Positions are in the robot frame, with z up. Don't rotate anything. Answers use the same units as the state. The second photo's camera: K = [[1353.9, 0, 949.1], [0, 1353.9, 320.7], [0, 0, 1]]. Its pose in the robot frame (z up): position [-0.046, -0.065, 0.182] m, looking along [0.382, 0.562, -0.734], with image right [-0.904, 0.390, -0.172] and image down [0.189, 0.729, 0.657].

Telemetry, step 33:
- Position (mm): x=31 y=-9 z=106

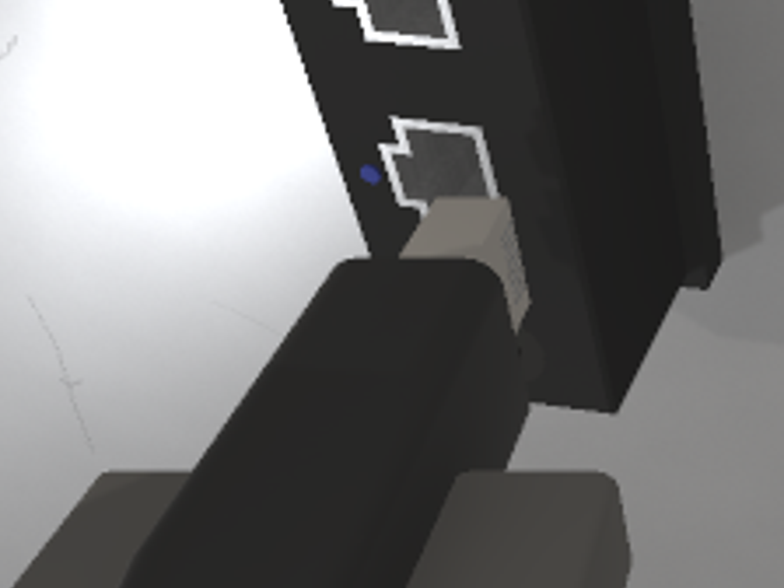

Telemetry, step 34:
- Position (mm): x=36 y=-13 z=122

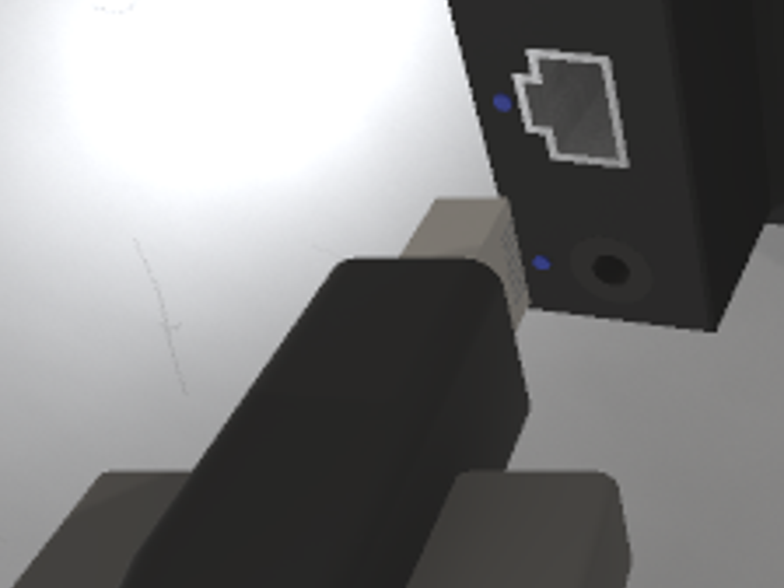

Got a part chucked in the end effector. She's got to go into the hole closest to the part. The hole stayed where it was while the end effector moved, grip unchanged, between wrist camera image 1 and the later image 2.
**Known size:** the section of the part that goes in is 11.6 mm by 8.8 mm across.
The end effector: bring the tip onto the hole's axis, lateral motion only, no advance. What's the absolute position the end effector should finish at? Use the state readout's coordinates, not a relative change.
x=36 y=-13 z=122
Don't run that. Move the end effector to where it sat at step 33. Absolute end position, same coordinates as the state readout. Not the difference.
x=31 y=-9 z=106
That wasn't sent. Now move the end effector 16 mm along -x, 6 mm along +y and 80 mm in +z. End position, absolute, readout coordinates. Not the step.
x=20 y=-7 z=202
